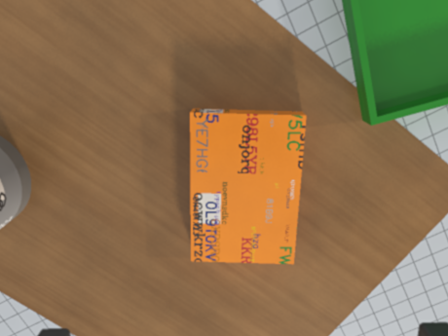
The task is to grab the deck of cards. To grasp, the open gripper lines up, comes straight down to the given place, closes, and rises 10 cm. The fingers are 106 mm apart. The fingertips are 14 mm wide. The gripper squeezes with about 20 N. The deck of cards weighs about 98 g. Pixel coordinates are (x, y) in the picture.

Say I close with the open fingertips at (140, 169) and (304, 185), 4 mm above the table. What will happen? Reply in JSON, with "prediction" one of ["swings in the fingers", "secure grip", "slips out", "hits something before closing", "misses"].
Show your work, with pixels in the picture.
Way in: clear.
The fingers overlap it by 15 mm from their tips.
Width at the pads: 68 mm
Once gripped, the pads press on it head-on.
Weight: about 98 g
Center of mass: (244, 188), 5 mm horizontally from the middle of where it's gripped
The pads can hold that.
Answer: {"prediction": "secure grip"}
